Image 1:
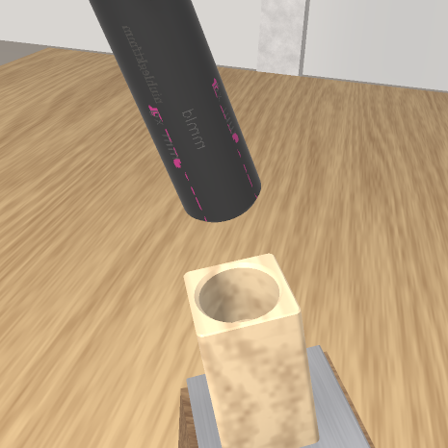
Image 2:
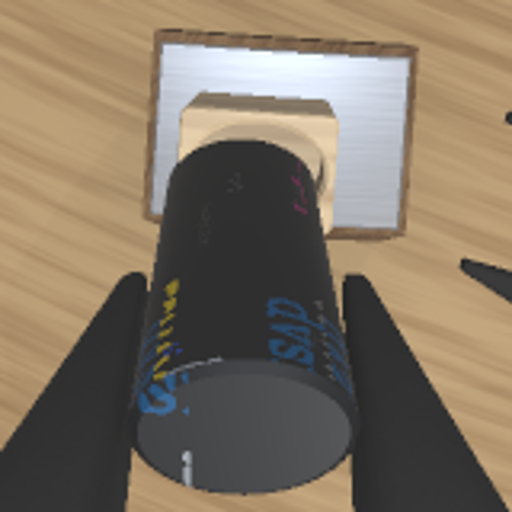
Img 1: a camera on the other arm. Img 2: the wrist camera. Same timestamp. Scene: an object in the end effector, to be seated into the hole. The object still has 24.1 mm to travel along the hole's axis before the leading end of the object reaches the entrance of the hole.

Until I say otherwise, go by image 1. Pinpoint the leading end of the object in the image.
[223, 197]
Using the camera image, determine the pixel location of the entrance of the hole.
[238, 290]
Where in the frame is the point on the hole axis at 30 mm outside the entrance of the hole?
[217, 178]
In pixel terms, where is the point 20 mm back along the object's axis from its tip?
[191, 121]
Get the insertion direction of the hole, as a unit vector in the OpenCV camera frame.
[0.13, 0.89, 0.44]
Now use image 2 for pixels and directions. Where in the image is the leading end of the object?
[241, 186]
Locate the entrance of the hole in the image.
[256, 171]
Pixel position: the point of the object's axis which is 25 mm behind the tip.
[241, 241]
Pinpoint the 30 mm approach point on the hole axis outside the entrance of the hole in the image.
[252, 196]
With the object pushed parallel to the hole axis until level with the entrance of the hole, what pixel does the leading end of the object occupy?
[245, 167]
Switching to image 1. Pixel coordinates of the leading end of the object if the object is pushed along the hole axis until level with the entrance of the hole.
[239, 285]
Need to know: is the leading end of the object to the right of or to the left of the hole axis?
Right
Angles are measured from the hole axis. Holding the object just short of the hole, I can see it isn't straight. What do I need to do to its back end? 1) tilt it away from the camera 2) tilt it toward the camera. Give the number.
1
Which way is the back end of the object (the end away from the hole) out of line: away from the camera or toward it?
Toward it
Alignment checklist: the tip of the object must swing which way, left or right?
left
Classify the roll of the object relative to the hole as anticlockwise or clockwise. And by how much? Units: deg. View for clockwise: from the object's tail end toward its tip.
4 degrees anticlockwise
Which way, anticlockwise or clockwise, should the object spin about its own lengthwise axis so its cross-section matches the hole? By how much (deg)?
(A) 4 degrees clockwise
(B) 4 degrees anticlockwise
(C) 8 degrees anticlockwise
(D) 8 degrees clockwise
A
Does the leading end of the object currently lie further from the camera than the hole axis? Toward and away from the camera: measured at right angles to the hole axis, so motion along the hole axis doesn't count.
Yes
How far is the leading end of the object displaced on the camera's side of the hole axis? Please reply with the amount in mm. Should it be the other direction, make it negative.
-2
